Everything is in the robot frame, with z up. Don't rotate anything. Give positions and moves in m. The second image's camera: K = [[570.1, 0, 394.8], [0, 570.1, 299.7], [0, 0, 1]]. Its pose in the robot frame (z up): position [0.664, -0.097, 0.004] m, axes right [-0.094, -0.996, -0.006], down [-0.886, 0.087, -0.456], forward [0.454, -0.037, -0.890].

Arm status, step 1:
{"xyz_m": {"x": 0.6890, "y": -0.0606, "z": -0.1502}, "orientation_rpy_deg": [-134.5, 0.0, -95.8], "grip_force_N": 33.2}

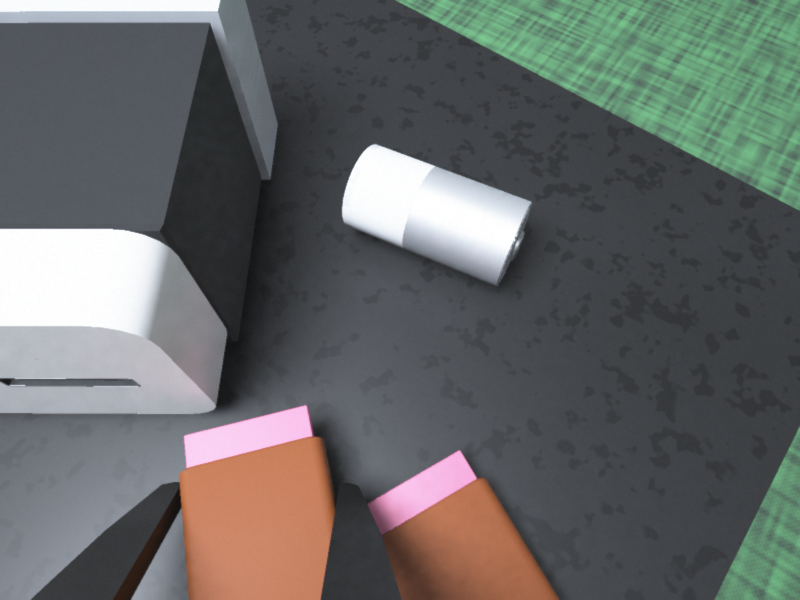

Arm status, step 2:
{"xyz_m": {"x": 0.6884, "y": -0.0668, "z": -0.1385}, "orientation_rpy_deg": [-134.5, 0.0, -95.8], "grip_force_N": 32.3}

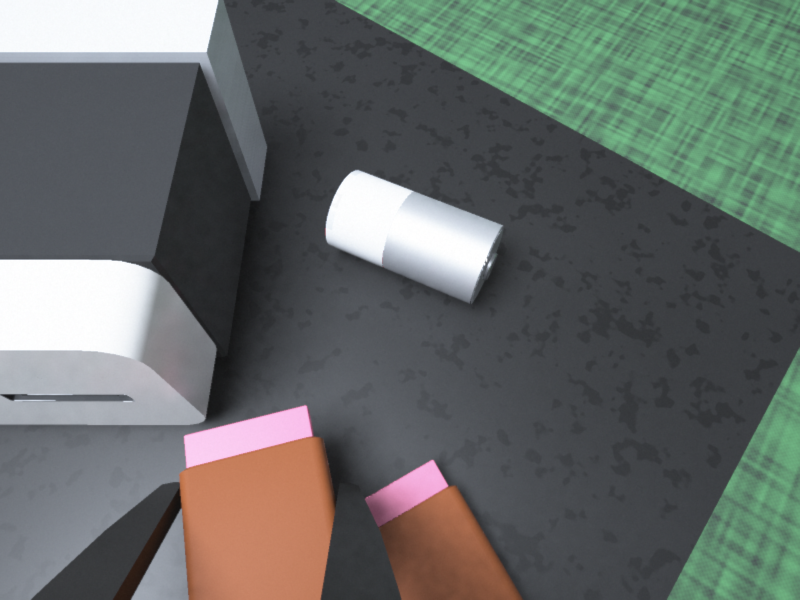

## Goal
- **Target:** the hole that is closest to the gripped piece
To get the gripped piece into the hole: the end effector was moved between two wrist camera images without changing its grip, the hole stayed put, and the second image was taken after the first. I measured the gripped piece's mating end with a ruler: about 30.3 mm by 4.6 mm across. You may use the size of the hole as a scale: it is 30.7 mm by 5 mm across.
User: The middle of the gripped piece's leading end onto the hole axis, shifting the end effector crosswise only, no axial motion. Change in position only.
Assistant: {"x": 0.0045, "y": 0.0440, "z": 0.0041}
